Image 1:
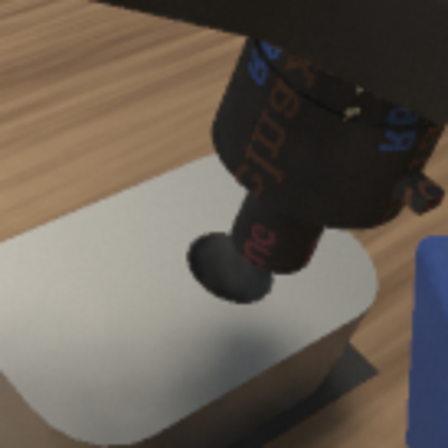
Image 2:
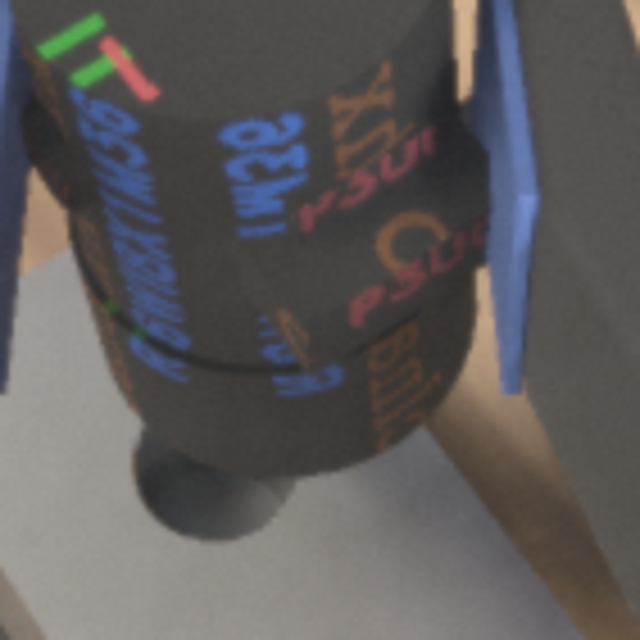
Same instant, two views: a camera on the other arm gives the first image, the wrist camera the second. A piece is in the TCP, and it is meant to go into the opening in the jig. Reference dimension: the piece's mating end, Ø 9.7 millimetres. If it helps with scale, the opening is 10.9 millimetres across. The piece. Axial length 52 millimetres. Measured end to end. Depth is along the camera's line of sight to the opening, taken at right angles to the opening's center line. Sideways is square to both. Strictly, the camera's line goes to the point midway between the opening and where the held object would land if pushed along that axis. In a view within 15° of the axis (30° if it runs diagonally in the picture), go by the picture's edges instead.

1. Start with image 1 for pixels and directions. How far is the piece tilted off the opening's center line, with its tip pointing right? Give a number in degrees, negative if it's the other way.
+3

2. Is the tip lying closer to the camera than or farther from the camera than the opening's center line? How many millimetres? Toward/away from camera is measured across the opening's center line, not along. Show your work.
Image 1: tip at [269, 246], opening at [230, 267]
Image 2: tip at [304, 398], opening at [214, 463]
Let g be the gap along the axis, d the offset away from image 1's camera, and s the offset to the right in image 1
s ≈ 2.9 mm
In image 1 it looks 4.2 mm out along the axis: 0.73 g + 0.69 d - 0.01 s = 4.2
In image 2 it looks 5.9 mm across the axis (right is positive): -0.84 d + 0.54 s = 5.9
Solving: g = 10.7 mm, d = -5.2 mm
Final answer: Closer, 5.2 mm

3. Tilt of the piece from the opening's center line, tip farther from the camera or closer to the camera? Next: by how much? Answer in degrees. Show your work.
If it were straight, the piece would be seen about 48° from end-on
It's seen about 53° from end-on
Its rear end leans 53 - 48 = 5° farther from the camera, so its tip points closer to the camera
Final answer: Closer, 5°

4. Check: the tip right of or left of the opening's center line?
Right
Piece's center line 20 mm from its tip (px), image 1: [332, 111]
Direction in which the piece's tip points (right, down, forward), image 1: [-0.30, 0.79, 0.54]
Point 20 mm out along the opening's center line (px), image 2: [210, 329]
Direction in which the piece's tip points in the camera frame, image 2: [0.09, 0.55, 0.83]
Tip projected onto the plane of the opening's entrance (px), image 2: [301, 465]
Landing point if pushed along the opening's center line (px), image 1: [238, 305]
